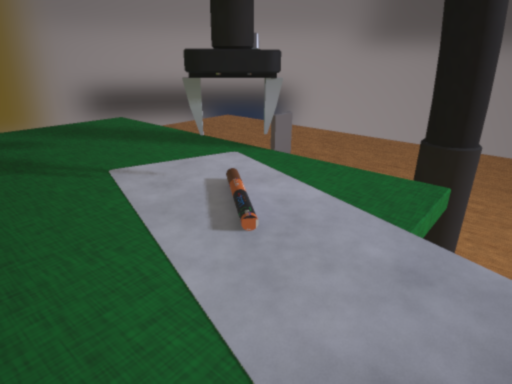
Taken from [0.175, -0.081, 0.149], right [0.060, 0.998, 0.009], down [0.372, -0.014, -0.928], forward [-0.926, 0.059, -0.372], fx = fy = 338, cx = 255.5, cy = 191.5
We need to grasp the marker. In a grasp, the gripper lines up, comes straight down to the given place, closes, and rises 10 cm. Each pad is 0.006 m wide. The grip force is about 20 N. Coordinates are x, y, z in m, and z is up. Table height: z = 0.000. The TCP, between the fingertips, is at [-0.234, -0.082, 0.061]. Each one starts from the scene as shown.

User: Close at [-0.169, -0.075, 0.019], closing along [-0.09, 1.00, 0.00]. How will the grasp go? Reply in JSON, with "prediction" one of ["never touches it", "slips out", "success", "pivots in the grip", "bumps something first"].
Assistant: {"prediction": "never touches it"}

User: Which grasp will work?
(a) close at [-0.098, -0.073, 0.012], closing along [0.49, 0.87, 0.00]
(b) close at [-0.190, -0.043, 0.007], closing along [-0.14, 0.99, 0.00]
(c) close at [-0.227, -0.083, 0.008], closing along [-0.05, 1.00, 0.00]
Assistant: (c)

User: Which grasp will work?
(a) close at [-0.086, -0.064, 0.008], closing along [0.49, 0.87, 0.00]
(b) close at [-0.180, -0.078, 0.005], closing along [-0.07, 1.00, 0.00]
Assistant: (b)

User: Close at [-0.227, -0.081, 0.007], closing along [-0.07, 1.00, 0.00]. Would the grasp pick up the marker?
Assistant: Yes.

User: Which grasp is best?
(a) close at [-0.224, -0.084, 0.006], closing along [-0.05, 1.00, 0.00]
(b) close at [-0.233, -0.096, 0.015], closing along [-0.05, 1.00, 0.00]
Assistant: (a)

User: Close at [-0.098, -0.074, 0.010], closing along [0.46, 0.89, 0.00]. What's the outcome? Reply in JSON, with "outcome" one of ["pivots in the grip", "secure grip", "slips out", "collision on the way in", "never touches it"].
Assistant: {"outcome": "slips out"}

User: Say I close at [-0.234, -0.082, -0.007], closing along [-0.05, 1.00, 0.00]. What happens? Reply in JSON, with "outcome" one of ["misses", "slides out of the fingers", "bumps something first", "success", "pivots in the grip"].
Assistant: {"outcome": "bumps something first"}
